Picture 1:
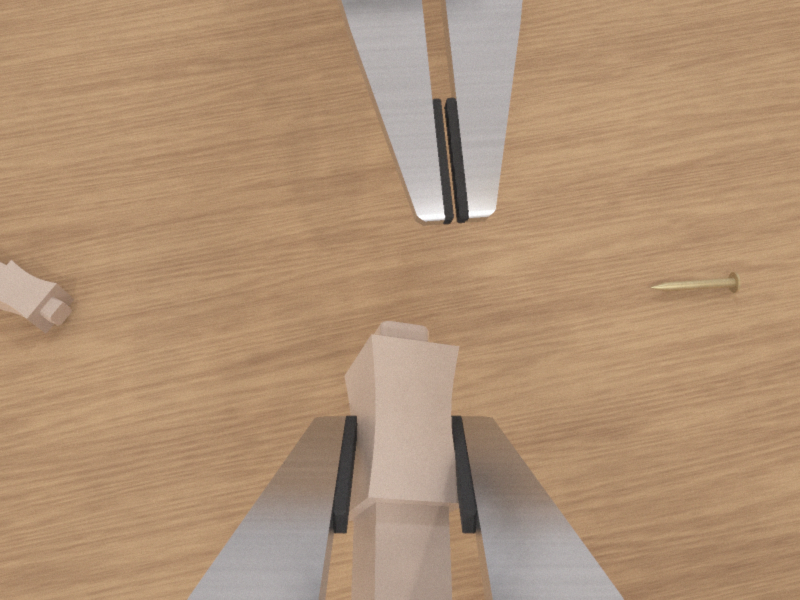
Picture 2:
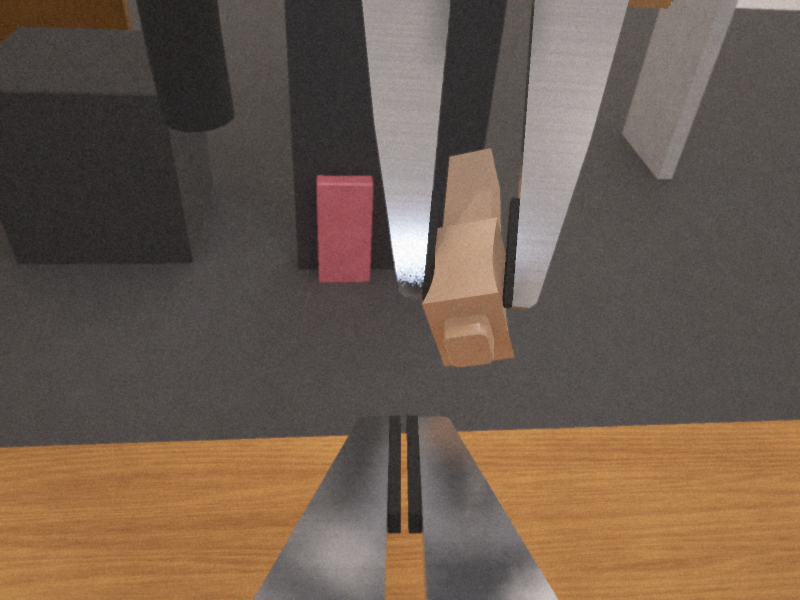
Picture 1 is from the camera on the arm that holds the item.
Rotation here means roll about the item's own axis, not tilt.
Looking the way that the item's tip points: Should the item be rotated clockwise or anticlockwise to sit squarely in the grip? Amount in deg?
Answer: 18° anticlockwise
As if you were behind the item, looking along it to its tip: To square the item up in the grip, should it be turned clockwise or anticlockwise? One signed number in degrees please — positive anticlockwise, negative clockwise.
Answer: 18
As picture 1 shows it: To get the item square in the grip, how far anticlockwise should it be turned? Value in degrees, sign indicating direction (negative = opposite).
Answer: 18
